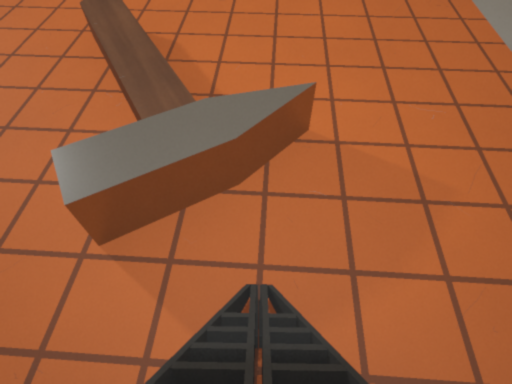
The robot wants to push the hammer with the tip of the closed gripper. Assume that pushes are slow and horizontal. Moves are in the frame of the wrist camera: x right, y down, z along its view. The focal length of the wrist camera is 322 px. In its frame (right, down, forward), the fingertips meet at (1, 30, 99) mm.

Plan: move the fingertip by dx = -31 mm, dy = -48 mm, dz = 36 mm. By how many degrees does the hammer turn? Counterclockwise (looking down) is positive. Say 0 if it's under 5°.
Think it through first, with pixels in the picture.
The push goes from (259, 289) to (185, 150).
In the picture, it goes mostly up.
The center of mass is at (179, 147). Projected to the push's height, it's at (177, 141).
The push's line passes through the center of mass.
Pushing up, through the center of mass, slides it with almost no turn.
Answer: 0
